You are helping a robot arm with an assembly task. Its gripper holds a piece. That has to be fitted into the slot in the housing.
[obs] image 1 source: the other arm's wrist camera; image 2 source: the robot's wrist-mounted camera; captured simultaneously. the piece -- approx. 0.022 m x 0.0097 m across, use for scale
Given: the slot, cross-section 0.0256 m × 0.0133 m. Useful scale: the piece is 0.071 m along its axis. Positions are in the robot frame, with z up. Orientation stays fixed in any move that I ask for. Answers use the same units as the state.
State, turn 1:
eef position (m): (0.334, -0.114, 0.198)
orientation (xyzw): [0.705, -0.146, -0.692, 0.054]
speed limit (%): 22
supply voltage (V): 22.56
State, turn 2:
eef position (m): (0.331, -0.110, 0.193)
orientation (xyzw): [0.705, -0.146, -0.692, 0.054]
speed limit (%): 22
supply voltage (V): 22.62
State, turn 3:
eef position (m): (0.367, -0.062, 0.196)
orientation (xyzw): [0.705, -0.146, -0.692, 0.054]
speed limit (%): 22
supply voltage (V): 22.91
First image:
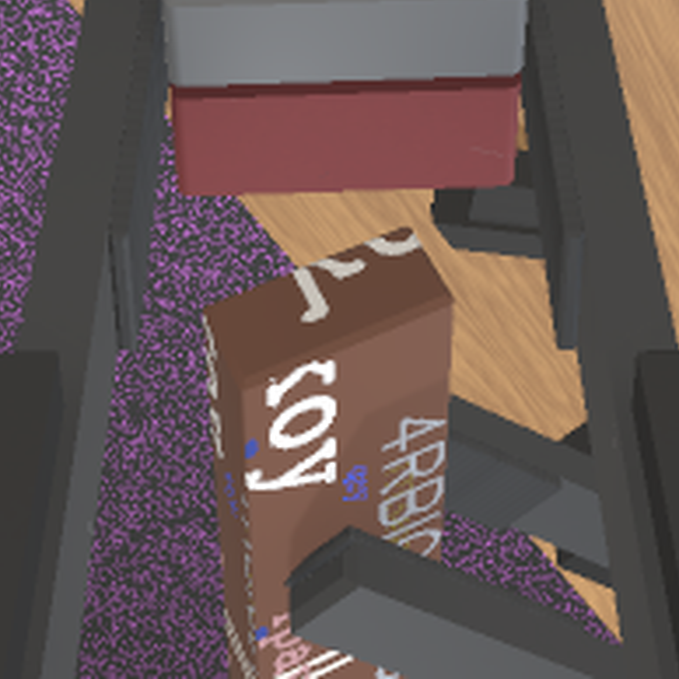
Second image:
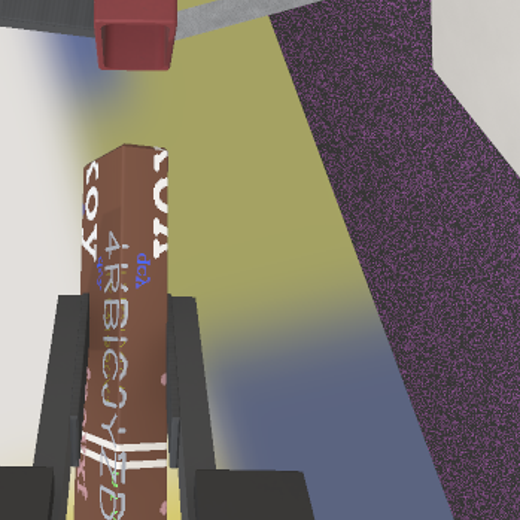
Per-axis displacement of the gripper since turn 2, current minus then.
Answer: (0.036, 0.048, 0.003)
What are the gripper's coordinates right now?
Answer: (0.367, -0.062, 0.196)
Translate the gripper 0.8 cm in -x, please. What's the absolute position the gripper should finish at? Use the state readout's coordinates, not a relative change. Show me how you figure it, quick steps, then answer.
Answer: Now at (0.367, -0.062, 0.196)
Move by (-0.008, 0.000, 0.000)
x: 0.367 - 0.008 = 0.359
y: -0.062 + 0.000 = -0.062
z: 0.196 + 0.000 = 0.196
So: (0.359, -0.062, 0.196)
